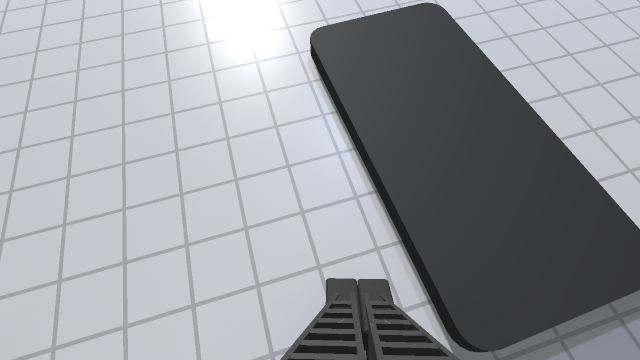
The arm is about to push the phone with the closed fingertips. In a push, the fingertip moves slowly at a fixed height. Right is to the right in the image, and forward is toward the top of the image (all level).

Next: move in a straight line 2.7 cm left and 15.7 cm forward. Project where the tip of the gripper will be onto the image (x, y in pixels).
(294, 2)

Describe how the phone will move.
It slides along with almost no turn.
